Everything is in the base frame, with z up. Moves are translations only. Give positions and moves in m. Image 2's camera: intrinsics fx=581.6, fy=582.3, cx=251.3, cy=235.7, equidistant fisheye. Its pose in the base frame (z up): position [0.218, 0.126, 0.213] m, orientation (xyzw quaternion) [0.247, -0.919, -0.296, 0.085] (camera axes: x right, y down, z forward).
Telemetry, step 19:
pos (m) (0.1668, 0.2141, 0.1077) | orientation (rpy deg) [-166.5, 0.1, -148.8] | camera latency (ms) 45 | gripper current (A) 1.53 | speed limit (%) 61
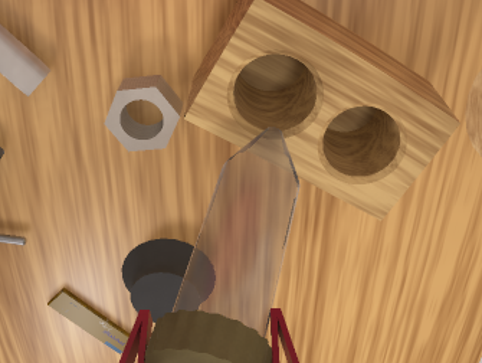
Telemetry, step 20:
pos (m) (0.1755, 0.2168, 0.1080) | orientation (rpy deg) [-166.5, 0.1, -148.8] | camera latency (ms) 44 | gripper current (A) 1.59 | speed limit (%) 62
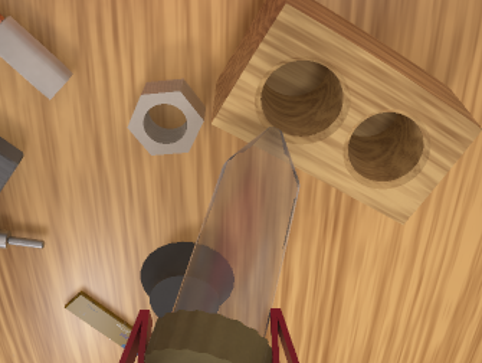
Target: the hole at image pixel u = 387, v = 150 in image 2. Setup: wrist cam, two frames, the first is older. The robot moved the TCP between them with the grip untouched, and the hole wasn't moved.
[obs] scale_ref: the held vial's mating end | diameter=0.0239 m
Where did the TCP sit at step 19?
(0.1668, 0.2141, 0.1077)

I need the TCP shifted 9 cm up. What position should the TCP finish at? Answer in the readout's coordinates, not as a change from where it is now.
(0.1755, 0.2168, 0.1980)

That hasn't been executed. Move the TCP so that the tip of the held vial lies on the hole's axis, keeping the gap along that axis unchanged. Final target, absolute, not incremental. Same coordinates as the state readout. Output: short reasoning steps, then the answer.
Now at (0.1755, 0.2168, 0.1080)
Move by (-0.0380, -0.0129, 0.0000)
x: 0.1755 - 0.0380 = 0.1375
y: 0.2168 - 0.0129 = 0.2039
z: 0.1080 + 0.0000 = 0.1080
Answer: (0.1375, 0.2039, 0.1080)
